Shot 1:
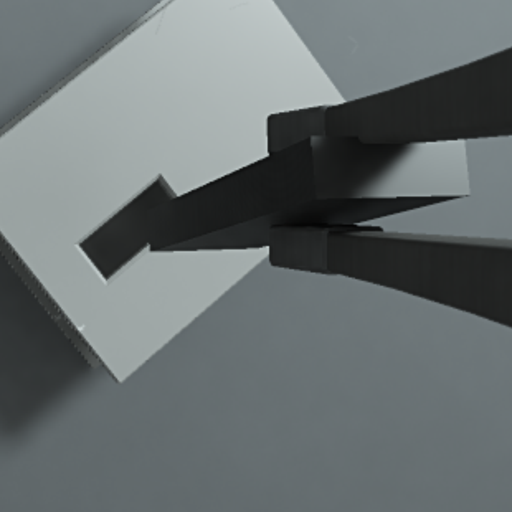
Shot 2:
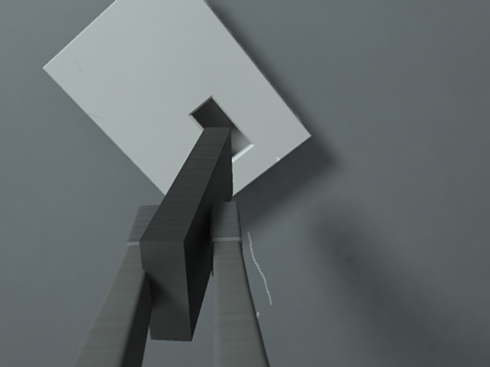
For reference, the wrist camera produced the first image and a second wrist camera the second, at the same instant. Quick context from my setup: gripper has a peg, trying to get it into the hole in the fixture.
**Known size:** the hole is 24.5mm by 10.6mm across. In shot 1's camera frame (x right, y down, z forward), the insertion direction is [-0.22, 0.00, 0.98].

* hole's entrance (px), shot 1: [133, 229]
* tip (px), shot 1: [202, 229]
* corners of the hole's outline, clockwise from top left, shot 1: [79, 245], [159, 178], [186, 214], [107, 281]
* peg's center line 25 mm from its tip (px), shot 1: [251, 213]
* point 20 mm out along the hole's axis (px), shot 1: [160, 232]
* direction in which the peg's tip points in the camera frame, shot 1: [-0.21, 0.14, 0.97]
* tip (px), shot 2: [219, 160]
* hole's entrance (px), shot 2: [221, 130]
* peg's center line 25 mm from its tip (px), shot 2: [206, 192]
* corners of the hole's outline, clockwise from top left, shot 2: [191, 115], [211, 98], [251, 144], [231, 161]
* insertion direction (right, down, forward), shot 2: [-0.04, -0.37, 0.93]
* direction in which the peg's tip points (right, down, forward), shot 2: [0.10, -0.38, 0.92]
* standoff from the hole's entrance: 40.8 mm
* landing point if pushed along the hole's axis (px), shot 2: [218, 126]
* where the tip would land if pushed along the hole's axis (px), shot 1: [140, 224]
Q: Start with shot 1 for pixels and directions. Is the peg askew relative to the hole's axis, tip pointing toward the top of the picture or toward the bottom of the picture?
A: down
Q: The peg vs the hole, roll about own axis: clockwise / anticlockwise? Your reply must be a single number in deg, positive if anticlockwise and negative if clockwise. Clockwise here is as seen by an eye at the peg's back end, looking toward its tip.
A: -37
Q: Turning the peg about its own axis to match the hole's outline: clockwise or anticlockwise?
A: anticlockwise
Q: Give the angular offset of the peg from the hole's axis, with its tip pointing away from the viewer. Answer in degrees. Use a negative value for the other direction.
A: 1
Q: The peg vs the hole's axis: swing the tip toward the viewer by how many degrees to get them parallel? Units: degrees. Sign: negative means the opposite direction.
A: 1
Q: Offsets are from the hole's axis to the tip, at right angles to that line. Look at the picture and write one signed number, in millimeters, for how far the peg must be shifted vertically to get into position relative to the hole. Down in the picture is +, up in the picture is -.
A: +1.4 mm
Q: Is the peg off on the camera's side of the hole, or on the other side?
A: the other side
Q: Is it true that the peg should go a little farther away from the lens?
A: No
